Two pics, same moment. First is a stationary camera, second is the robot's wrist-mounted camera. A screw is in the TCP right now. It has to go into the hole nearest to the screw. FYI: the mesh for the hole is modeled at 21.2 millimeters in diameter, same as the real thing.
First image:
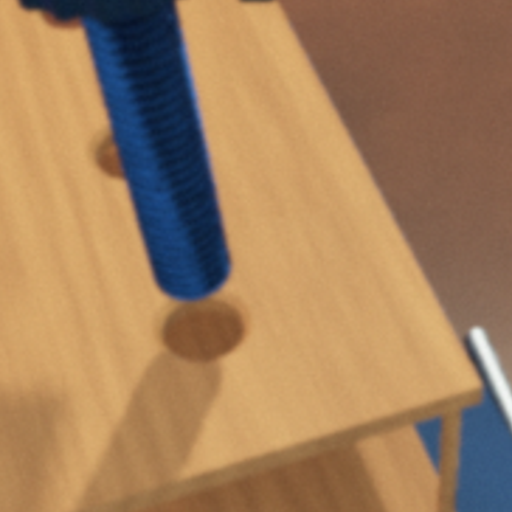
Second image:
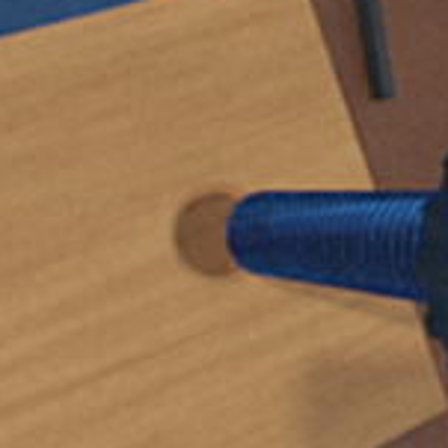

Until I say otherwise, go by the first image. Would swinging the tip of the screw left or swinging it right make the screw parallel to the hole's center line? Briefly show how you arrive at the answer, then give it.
Tip at x=192, y=271
50 mm back along its center line: x=157, y=129
If it were straight, that would be at x=173, y=120
The difference has a component of 16.4 px left
At about 4.61 px/mm, that's 16.4 / 4.61 = 3.6 mm
Its rear end leans asin(3.6 / 50) = 4° that way, so its tip points right
Answer: Left

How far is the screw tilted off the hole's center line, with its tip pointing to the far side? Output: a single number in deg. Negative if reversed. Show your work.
If it were straight, the screw would be seen about 42° from end-on
It's seen about 40° from end-on
Its rear end leans 42 - 40 = 2° to the near side, so its tip points to the far side
Answer: 2

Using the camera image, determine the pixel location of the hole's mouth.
x=202, y=324

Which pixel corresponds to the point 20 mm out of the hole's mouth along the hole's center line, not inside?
x=195, y=272

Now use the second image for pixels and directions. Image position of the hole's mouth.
x=219, y=234

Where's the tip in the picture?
x=263, y=232

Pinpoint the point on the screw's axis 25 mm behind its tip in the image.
x=313, y=236

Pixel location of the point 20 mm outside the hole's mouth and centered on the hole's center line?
x=248, y=231

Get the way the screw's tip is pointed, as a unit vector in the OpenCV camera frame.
[-0.55, 0.01, 0.84]

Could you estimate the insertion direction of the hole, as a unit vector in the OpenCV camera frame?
[-0.50, 0.08, 0.86]

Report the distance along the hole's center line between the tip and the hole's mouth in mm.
23.1 mm

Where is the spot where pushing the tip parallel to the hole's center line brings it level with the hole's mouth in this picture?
x=229, y=235

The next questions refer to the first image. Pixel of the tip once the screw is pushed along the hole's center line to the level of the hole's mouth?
x=200, y=331
